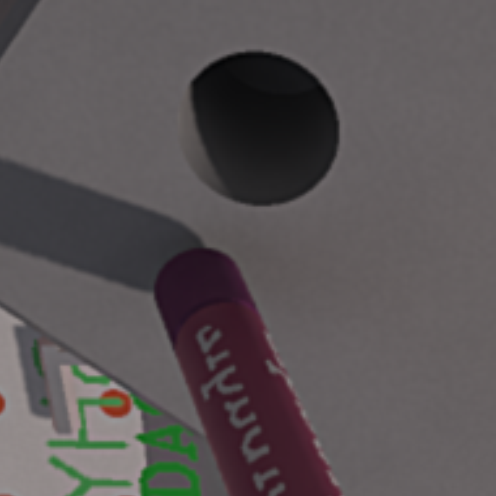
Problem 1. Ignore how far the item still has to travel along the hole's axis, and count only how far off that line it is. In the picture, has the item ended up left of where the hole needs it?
Yes
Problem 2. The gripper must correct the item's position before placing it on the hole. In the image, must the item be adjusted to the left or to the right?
To the right
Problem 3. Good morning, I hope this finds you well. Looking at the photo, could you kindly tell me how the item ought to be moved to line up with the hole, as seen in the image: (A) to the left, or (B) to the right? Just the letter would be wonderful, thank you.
B
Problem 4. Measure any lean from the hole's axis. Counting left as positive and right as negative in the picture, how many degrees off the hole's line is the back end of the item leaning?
-19°
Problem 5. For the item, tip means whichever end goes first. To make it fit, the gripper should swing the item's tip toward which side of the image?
Right
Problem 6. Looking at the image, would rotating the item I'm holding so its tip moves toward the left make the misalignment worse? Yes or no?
Yes
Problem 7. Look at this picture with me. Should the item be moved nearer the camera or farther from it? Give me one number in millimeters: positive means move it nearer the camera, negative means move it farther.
+15.1 mm
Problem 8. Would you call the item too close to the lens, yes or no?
No
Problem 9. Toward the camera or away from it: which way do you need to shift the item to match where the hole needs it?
Toward
